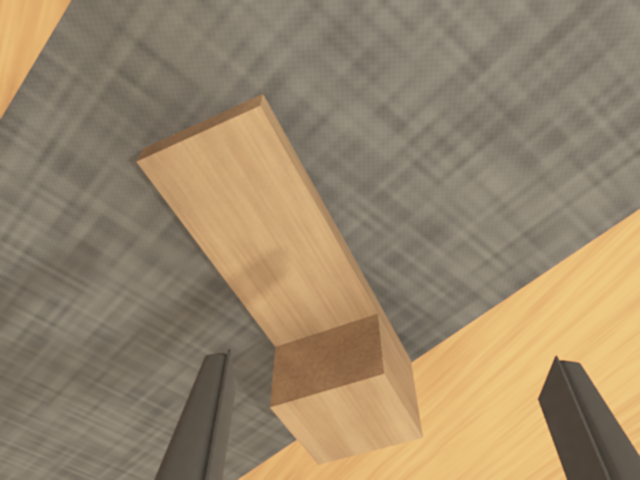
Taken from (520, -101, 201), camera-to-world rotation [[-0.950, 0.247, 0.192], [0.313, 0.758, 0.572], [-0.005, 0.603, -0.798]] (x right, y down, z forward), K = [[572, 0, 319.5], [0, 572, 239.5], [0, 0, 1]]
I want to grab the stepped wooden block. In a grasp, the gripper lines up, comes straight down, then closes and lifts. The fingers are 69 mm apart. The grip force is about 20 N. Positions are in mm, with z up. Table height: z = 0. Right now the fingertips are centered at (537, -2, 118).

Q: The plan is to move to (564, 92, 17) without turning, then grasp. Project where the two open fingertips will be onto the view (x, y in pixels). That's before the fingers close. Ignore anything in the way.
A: (288, 339) and (437, 342)

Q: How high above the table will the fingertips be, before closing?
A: 17 mm

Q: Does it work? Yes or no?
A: No
